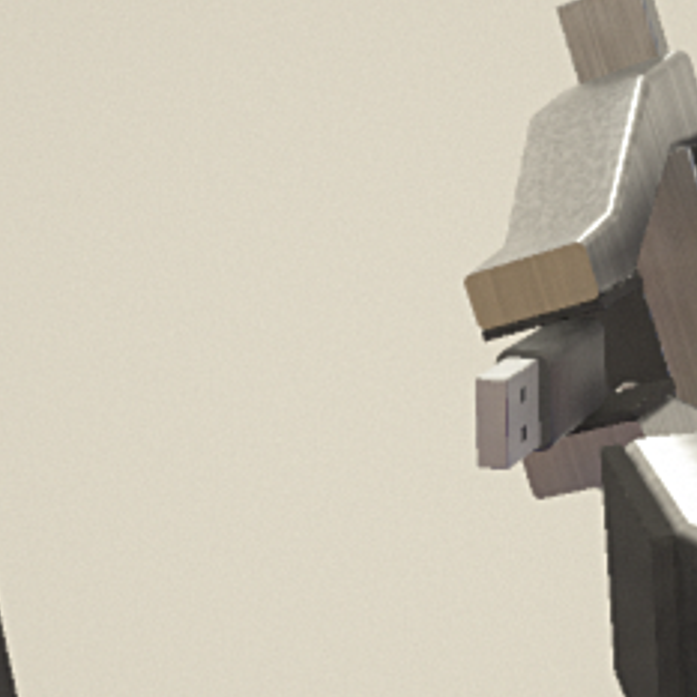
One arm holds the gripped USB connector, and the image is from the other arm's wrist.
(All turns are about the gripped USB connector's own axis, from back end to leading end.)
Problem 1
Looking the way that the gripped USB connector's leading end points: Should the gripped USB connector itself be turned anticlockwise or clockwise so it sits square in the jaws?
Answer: clockwise

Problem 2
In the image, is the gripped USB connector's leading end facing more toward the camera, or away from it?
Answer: toward

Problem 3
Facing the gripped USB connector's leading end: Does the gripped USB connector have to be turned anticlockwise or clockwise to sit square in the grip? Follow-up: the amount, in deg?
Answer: anticlockwise, 17°

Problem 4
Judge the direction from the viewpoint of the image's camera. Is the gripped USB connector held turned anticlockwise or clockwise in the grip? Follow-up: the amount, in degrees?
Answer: clockwise, 17°

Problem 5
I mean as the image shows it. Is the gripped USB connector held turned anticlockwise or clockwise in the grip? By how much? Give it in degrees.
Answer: clockwise, 17°
